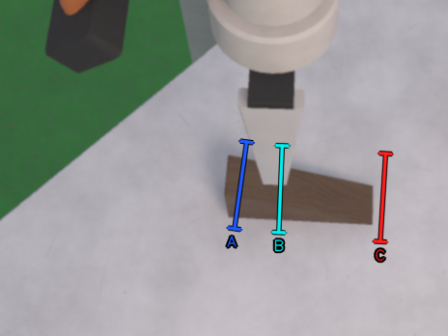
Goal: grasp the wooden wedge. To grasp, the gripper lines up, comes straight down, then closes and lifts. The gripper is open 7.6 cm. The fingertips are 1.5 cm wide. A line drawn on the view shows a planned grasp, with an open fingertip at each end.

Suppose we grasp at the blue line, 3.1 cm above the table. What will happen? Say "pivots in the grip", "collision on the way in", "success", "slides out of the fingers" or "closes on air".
success
